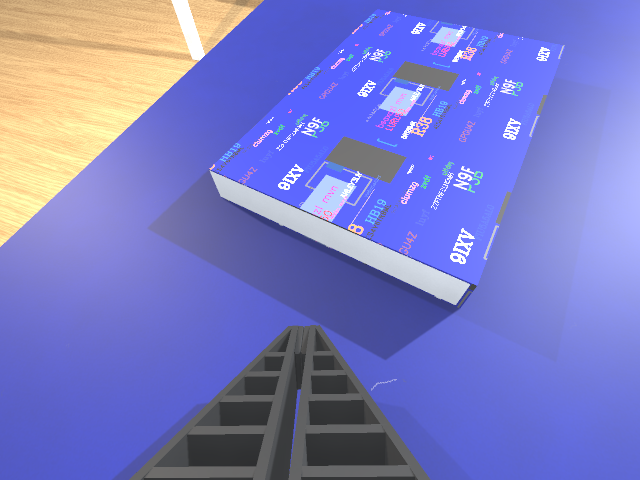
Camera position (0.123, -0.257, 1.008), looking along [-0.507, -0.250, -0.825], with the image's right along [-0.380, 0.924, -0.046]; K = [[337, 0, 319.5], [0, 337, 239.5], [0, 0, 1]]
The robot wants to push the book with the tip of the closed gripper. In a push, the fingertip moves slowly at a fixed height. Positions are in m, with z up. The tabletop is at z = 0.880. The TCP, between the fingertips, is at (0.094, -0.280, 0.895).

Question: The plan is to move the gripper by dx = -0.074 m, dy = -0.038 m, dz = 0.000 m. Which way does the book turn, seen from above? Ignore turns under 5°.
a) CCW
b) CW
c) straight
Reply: b

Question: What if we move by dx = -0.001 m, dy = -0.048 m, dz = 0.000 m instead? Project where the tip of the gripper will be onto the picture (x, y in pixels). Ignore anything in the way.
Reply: (188, 291)

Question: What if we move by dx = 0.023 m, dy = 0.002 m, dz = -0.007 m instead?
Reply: (283, 418)

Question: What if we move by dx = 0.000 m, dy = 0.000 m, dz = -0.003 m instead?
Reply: (305, 345)

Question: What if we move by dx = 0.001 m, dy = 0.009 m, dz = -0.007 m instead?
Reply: (328, 362)

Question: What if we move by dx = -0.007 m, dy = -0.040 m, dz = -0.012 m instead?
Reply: (223, 299)
